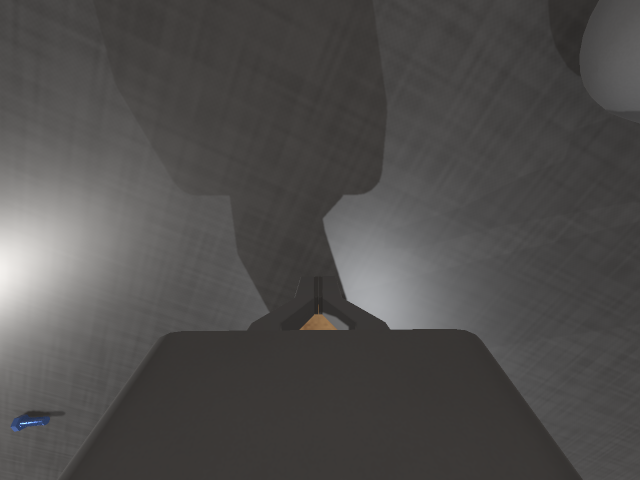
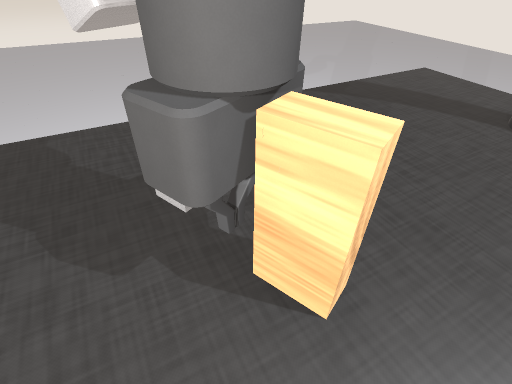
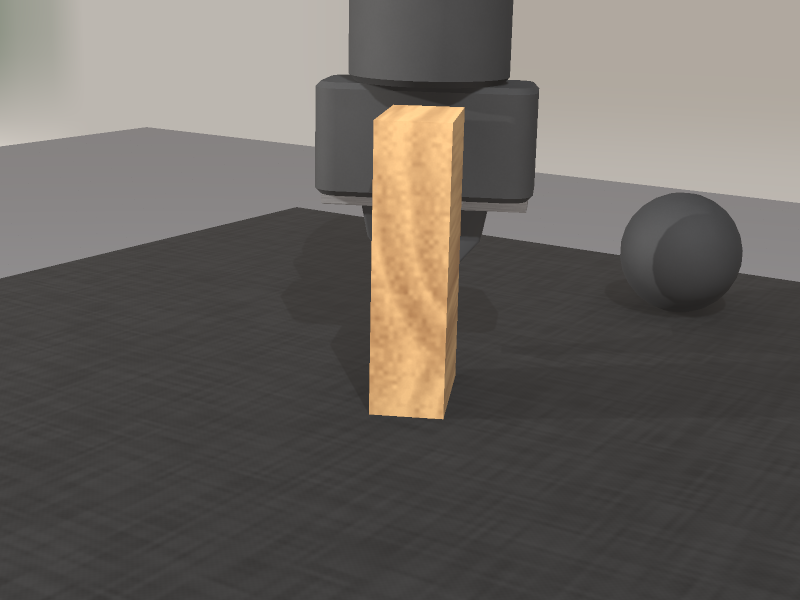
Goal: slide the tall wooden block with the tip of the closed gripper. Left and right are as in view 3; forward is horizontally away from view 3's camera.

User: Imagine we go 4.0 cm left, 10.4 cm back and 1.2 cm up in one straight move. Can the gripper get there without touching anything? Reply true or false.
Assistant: false
